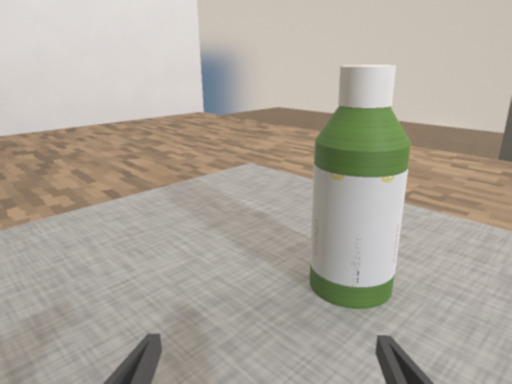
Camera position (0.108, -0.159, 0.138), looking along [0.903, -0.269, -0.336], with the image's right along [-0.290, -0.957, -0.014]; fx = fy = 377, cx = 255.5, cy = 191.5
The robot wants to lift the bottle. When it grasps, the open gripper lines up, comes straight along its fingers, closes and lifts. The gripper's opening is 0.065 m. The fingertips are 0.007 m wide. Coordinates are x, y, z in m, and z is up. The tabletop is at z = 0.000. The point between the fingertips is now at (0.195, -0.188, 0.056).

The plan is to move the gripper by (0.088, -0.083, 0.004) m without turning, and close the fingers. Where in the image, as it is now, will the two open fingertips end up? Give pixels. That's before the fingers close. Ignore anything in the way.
(298, 200) and (414, 200)

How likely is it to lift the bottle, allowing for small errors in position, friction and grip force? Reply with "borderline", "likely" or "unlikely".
likely
